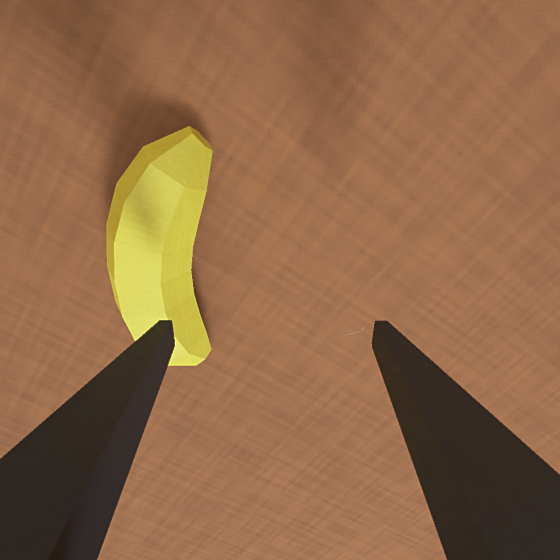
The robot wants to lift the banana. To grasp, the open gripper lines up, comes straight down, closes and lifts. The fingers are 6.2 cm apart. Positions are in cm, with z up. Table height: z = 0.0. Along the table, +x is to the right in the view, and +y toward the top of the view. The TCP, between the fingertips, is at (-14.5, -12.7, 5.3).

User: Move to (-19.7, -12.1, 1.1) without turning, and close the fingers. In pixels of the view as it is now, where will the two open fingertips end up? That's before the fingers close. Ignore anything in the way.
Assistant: (68, 263) and (223, 264)

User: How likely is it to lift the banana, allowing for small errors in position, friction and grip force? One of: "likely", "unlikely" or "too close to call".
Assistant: likely
